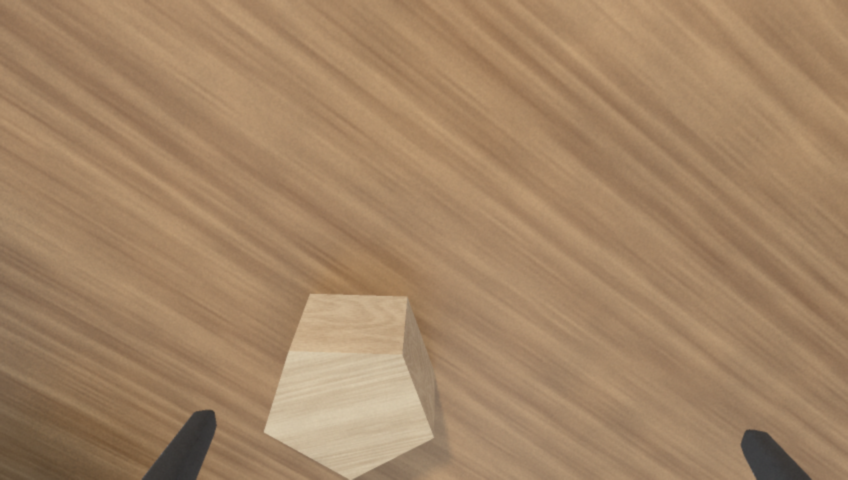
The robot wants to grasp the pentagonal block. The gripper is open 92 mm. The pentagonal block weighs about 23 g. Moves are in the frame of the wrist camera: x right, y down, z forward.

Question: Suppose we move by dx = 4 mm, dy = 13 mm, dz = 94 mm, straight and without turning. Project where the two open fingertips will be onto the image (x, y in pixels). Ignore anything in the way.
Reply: (325, 374) and (603, 384)

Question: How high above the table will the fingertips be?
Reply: -10 mm

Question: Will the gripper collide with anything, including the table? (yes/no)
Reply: yes
